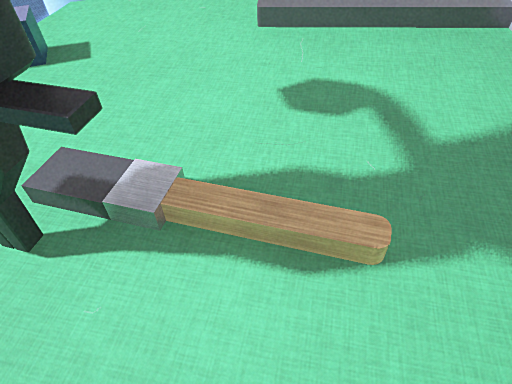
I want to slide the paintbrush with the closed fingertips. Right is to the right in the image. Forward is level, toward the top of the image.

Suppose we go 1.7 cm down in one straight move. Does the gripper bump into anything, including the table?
Yes.
